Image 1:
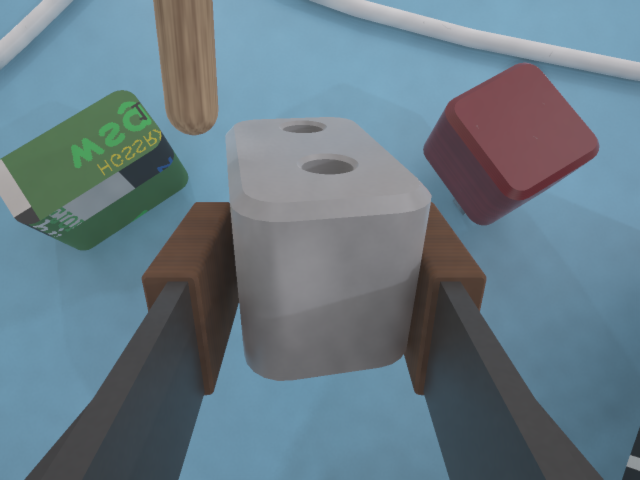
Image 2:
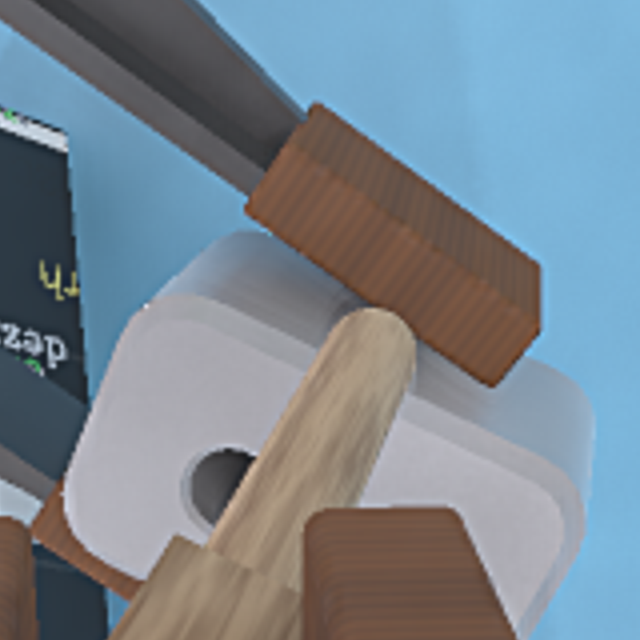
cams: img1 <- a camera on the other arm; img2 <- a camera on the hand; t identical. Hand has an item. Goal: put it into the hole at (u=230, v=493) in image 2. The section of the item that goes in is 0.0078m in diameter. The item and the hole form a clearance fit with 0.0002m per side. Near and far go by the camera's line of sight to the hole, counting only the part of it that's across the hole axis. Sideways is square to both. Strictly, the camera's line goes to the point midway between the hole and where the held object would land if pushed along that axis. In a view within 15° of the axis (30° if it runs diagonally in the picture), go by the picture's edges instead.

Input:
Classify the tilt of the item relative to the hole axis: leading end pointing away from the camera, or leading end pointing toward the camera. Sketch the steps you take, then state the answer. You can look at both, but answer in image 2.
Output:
Leading end at [377, 342]
50 mm back along its center line: [250, 594]
If it were straight, that would be at [257, 561]
The difference has a component of 31.9 px away from the camera
At about 15.09 px/mm, that's 31.9 / 15.09 = 2.1 mm
Its tail end leans asin(2.1 / 50) = 2° that way, so its leading end points toward the camera
So: toward
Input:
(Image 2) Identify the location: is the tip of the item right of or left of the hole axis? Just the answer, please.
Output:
right
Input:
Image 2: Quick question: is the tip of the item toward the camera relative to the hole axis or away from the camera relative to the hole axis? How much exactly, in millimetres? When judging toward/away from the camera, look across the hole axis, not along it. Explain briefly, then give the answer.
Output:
Image 2: leading end at [377, 342], hole at [230, 493]
Image 1: leading end at [194, 134], hole at [327, 163]
Let g be the gap along the axis, d the offset away from image 2's camera, and s the offset to the right in image 2
s ≈ 4.2 mm
In image 2 it looks -17.5 mm out along the axis: 0.4 g + 0.92 d - 0.03 s = -17.5
In image 1 it looks 3.9 mm out along the axis: 0.94 g + 0.04 d + 0.33 s = 3.9
Solving: g = 3.5 mm, d = -20.4 mm
So: toward, 20.4 mm
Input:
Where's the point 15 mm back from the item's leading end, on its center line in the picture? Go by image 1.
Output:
[185, 26]
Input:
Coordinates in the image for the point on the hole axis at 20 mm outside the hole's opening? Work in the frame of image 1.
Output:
[332, 18]
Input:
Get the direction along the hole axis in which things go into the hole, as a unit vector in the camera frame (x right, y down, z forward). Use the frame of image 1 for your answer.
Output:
[-0.01, 0.87, 0.50]
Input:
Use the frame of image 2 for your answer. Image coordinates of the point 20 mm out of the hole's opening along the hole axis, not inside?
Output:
[178, 575]
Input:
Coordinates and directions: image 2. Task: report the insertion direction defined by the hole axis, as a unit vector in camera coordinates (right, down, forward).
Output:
[0.25, -0.44, 0.86]
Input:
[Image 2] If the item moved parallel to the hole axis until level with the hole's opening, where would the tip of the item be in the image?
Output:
[383, 331]
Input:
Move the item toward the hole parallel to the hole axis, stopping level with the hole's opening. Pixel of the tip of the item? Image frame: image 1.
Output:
[197, 156]
